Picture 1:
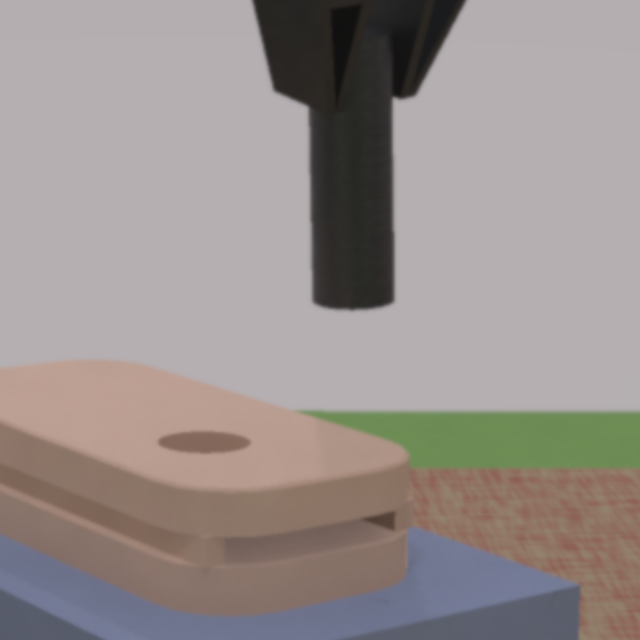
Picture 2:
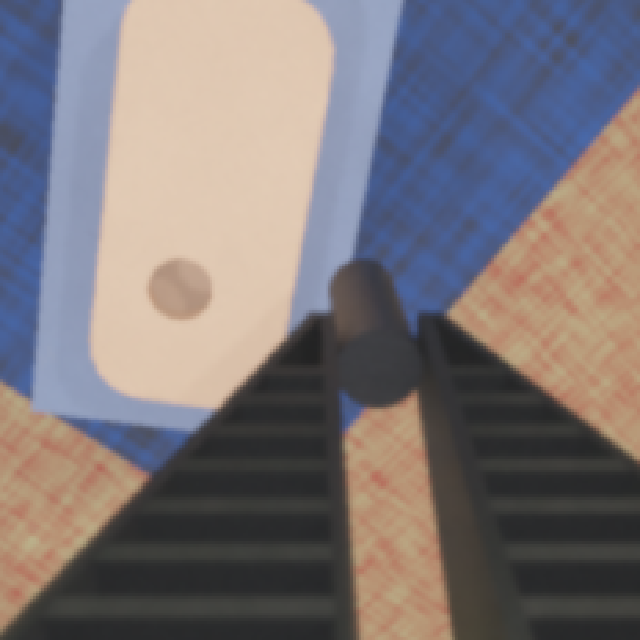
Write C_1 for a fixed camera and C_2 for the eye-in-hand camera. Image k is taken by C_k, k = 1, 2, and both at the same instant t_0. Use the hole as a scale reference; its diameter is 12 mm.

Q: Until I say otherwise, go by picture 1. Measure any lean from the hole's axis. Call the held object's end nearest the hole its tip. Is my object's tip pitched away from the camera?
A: Yes.

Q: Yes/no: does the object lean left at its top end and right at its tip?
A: yes

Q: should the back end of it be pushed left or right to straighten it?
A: right

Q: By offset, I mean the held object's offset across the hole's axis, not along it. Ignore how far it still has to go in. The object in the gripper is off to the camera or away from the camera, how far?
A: Away from the camera, 25.3 mm.

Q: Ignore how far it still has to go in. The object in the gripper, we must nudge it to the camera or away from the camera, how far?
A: To the camera, 25.3 mm.

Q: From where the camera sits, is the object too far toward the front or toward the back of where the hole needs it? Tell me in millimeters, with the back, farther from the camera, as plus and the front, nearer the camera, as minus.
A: +25.3 mm

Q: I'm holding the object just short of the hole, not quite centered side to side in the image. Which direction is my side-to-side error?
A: Rightward.

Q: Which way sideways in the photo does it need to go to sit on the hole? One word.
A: left

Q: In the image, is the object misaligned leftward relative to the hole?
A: No
